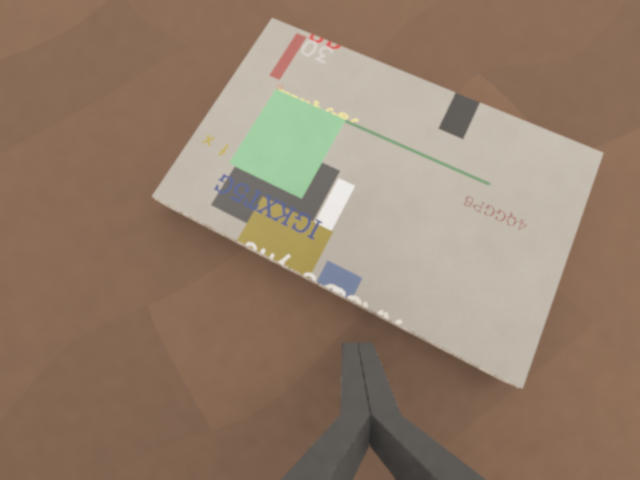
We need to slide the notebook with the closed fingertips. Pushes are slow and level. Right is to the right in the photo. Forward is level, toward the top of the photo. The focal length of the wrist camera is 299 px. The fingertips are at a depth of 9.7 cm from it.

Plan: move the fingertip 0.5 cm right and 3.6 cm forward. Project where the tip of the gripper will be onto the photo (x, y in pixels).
[367, 246]

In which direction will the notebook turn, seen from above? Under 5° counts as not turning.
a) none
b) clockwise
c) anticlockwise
a

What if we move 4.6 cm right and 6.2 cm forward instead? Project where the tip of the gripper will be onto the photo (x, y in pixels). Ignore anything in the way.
[477, 178]
